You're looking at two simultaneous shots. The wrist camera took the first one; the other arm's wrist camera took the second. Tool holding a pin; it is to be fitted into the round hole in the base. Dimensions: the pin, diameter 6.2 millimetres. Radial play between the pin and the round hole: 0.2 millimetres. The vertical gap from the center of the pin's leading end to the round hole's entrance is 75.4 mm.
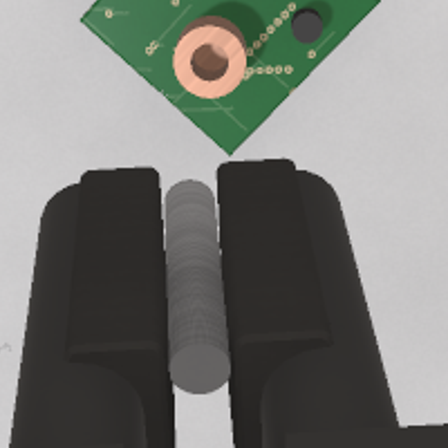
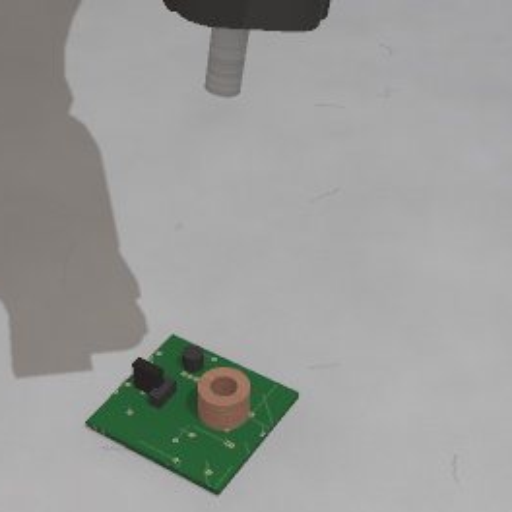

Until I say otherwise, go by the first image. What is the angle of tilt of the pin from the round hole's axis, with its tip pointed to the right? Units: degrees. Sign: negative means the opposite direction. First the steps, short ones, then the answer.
Tip at (189, 202)
30 mm back along its center line: (197, 335)
If it were straight, that would be at (175, 297)
The difference has a component of 21.5 px to the right
At about 9.65 px/mm, that's 21.5 / 9.65 = 2.2 mm
Its back end leans asin(2.2 / 30) = 4° that way, so its tip points to the left
Answer: -4
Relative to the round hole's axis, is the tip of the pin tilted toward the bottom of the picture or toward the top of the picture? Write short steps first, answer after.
Tip at (189, 202)
30 mm back along its center line: (197, 335)
If it were straight, that would be at (175, 297)
The difference has a component of 40.1 px toward the bottom of the picture
At about 8.85 px/mm, that's 40.1 / 8.85 = 4.5 mm
Its back end leans asin(4.5 / 30) = 9° that way, so its tip points toward the top of the picture
Answer: Up
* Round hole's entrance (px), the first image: (209, 62)
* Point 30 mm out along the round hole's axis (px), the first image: (203, 106)
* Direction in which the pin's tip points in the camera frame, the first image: [-0.04, -0.53, 0.84]
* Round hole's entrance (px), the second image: (223, 386)
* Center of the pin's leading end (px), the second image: (222, 89)
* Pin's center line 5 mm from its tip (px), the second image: (226, 60)
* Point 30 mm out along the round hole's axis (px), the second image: (223, 290)
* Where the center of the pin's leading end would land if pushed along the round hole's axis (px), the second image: (223, 386)
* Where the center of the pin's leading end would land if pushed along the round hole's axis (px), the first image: (210, 62)
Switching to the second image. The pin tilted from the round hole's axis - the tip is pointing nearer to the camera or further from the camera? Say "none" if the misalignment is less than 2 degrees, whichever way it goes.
Nearer
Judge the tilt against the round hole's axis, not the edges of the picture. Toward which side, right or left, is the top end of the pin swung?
right
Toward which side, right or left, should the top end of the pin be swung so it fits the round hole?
left
